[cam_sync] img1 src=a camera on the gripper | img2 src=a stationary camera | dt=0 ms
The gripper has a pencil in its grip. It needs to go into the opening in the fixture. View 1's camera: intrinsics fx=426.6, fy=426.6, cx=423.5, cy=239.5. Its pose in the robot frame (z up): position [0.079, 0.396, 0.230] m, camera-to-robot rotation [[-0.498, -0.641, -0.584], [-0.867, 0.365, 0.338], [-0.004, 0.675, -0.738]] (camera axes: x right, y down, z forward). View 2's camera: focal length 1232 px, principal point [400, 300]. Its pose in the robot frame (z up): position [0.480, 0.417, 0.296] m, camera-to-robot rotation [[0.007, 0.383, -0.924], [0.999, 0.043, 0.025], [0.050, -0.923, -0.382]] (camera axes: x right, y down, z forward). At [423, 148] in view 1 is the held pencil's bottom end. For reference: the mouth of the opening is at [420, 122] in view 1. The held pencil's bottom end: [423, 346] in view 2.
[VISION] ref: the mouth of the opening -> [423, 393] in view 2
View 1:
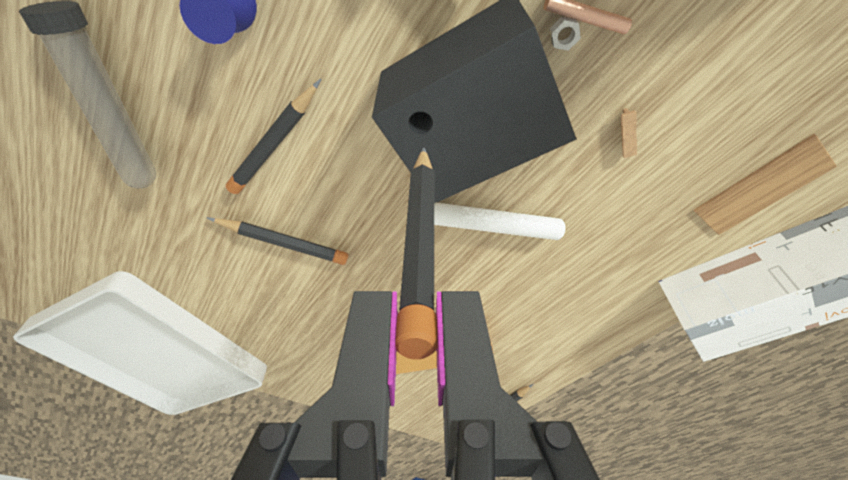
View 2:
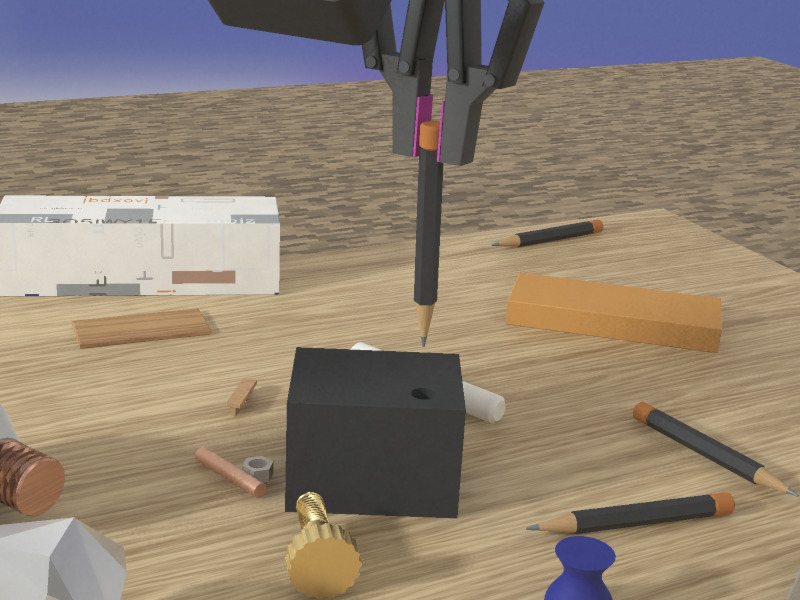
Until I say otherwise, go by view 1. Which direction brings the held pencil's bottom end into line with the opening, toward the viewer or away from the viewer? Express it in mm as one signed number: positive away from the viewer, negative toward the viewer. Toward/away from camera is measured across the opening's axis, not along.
-0.1

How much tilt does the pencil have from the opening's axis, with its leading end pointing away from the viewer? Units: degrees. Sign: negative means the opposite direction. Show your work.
If it were straight, the pencil would be seen about 30° from end-on
It's seen about 27° from end-on
Its rear end leans 30 - 27 = 3° toward the viewer, so its leading end points away from the viewer
So: +3

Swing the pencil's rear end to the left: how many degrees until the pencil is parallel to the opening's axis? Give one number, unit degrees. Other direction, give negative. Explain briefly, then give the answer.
Leading end at [423, 148]
50 mm back along its center line: [420, 220]
If it were straight, that would be at [423, 229]
The difference has a component of 2.3 px to the left
At about 3.13 px/mm, that's 2.3 / 3.13 = 0.7 mm
Its rear end leans asin(0.7 / 50) = 1° that way, so its leading end points to the right
So: -1

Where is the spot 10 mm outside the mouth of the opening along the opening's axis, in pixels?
[420, 133]

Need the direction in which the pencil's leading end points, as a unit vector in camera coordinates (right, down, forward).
[0.02, -0.62, 0.78]

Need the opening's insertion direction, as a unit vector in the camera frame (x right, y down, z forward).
[0.00, -0.68, 0.74]

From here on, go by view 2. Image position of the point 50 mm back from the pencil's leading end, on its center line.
[427, 239]

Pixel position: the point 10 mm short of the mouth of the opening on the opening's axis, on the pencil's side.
[424, 373]

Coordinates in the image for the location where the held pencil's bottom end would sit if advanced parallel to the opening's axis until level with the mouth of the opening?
[420, 392]

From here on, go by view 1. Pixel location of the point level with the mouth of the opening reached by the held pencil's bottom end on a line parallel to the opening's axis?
[423, 123]

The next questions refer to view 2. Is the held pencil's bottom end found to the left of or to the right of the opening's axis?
Left
